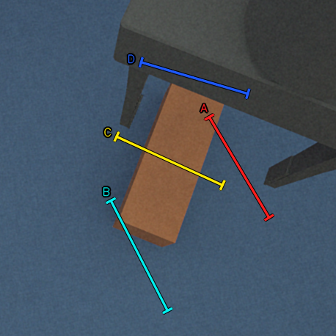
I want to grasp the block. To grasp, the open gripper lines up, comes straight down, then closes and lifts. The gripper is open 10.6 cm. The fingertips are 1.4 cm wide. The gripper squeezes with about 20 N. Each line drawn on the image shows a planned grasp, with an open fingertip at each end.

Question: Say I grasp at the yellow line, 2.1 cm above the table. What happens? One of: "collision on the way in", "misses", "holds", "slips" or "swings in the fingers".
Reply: holds
